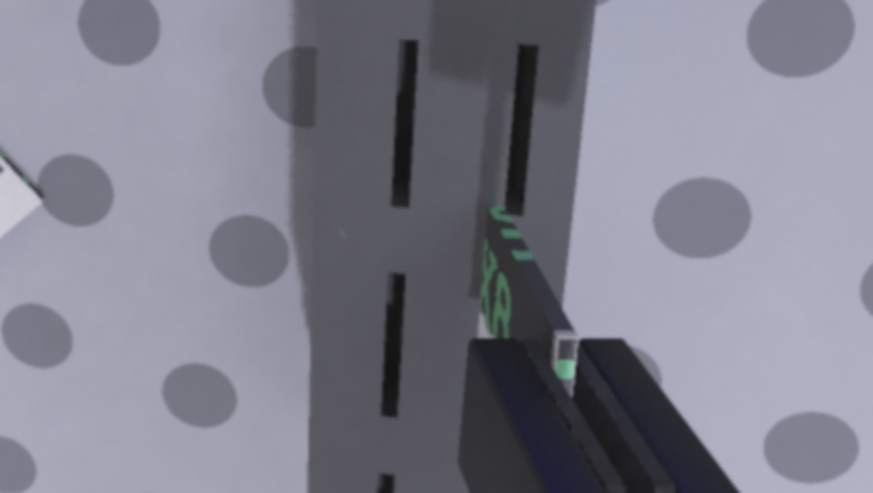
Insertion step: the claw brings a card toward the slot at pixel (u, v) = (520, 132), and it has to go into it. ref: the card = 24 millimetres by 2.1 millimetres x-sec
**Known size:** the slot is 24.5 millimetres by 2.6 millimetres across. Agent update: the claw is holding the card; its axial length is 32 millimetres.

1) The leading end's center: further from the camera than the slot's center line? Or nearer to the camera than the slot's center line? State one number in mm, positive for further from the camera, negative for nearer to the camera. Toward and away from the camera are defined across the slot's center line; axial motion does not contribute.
+18.7
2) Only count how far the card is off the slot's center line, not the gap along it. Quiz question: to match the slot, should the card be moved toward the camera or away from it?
Toward it
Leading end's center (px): [489, 289]
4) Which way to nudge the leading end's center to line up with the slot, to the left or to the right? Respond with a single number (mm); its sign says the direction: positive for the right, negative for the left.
+8.0
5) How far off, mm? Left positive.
8.0 mm
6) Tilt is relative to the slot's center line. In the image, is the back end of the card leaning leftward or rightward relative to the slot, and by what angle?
Rightward, 8°
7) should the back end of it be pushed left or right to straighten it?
left
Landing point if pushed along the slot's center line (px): [485, 265]
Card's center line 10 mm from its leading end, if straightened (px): [495, 332]
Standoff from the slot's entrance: 6.2 mm
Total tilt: 8°
